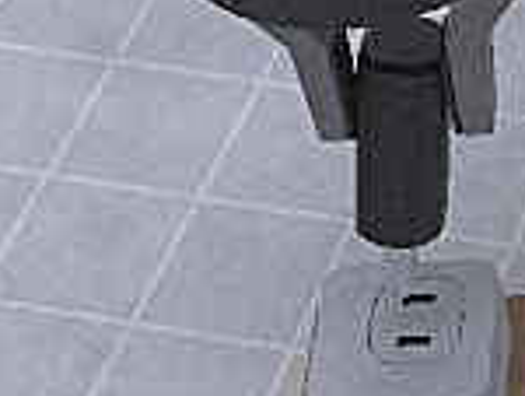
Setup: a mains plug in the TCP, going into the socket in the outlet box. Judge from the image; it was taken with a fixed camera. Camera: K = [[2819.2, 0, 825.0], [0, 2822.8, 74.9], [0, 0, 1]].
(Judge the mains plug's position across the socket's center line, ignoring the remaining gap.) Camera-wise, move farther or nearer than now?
Nearer

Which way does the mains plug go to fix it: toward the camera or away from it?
Toward the camera, 5.4 mm.

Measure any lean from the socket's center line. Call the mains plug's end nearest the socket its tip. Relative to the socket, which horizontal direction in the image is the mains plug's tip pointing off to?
Left

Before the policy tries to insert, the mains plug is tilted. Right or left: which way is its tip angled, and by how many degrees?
Left, 13 degrees

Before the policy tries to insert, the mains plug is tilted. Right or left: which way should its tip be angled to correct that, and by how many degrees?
Right, 13 degrees

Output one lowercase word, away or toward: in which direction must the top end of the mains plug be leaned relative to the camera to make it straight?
toward

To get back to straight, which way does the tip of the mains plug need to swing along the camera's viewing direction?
Away from the camera

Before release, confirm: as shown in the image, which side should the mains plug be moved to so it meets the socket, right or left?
Right

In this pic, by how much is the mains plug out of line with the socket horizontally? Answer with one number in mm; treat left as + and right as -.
+1.5 mm
